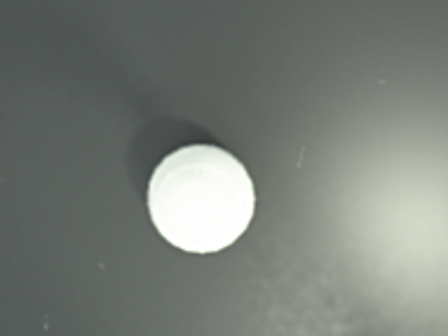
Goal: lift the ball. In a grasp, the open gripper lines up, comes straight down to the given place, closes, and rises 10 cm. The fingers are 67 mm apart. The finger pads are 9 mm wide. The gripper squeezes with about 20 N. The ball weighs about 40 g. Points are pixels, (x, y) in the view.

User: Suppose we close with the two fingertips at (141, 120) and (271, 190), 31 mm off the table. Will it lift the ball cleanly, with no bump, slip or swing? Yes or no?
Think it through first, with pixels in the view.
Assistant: Way in: clear.
The fingers overlap it by 14 mm from their tips.
They meet a corner or a slope.
That's too steep for friction to hold.
Answer: No
